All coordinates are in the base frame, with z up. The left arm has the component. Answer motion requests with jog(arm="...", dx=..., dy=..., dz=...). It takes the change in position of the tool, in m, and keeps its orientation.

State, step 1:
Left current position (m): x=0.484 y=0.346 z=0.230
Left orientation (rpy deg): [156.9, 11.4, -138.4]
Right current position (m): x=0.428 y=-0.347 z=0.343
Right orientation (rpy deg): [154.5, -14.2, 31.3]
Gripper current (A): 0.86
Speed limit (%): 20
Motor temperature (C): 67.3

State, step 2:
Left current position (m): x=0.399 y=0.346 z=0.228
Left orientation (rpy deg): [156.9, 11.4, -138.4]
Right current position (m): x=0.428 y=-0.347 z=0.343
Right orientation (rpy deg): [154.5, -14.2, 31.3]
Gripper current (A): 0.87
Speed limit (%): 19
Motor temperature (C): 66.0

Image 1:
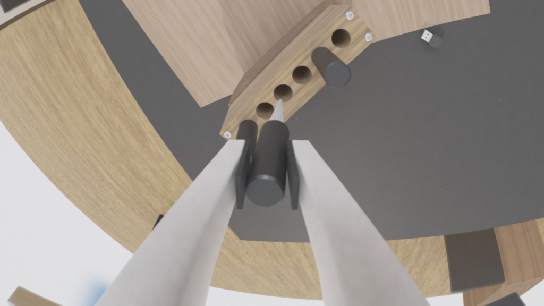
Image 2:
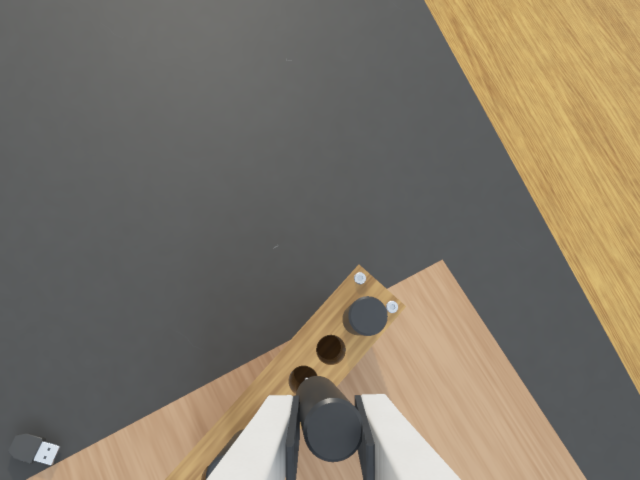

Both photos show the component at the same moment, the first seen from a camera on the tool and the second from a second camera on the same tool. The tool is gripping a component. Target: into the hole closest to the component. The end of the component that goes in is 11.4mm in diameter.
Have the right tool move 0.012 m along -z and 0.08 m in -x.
jog(arm="right", dx=-0.080, dy=0.000, dz=-0.012)
